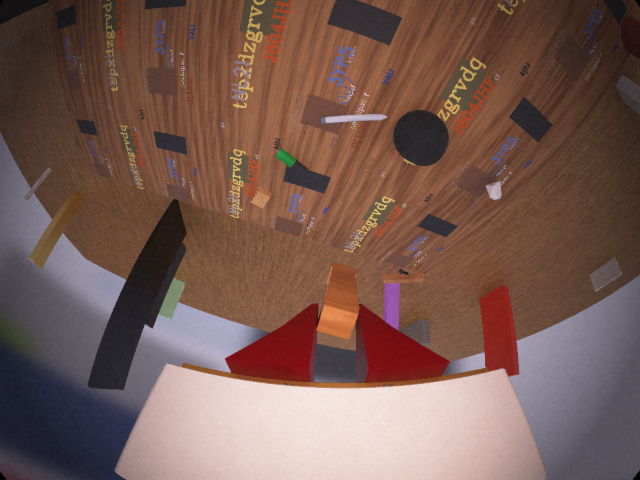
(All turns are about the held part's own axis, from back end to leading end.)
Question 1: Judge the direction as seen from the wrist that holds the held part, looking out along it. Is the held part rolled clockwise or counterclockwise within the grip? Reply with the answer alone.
clockwise
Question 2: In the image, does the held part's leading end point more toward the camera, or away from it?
away
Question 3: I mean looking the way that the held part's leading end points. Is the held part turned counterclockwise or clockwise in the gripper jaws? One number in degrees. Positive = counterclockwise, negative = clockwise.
-15
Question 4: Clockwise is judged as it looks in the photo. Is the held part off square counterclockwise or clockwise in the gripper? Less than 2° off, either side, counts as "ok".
clockwise
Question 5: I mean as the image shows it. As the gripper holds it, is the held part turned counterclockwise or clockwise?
clockwise
